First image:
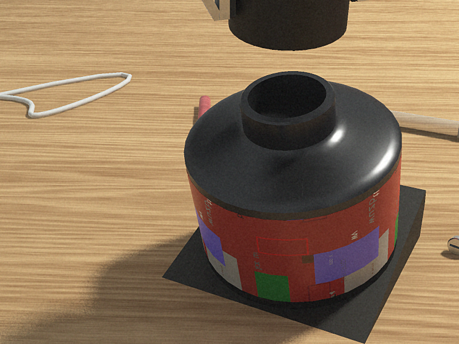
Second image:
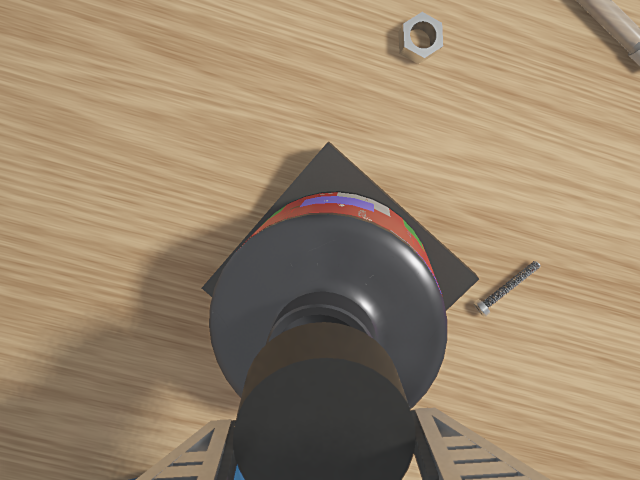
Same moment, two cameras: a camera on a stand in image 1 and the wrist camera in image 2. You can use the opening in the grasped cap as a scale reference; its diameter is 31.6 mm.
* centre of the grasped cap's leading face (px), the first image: [287, 24]
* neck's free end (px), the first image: [286, 95]
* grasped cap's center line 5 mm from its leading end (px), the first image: [287, 9]
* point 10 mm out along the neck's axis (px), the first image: [284, 68]
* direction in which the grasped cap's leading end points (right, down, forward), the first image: [0.01, 0.79, 0.61]
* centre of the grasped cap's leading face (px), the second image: [322, 394]
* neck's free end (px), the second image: [320, 358]
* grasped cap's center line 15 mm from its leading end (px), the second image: [324, 433]
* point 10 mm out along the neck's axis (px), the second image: [316, 376]
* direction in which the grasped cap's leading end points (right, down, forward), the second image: [-0.03, -0.23, 0.97]
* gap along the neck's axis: 2.33 cm
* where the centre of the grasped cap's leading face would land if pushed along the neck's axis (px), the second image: [330, 349]
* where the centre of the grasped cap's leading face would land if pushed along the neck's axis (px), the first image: [292, 89]
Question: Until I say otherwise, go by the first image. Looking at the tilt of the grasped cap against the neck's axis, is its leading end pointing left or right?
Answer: left
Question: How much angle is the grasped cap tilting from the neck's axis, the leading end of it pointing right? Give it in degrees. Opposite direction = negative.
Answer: -7
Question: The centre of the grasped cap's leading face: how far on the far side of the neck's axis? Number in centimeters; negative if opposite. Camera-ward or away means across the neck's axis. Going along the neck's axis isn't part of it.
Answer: 0.34
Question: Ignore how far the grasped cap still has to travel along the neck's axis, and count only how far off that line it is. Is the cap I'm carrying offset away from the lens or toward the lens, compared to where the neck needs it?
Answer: It's offset away from the lens.
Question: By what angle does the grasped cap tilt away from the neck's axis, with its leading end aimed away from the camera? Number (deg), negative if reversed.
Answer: -3
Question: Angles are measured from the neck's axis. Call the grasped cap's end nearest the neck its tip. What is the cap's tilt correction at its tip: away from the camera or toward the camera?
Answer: The tip needs 3° away from the camera.
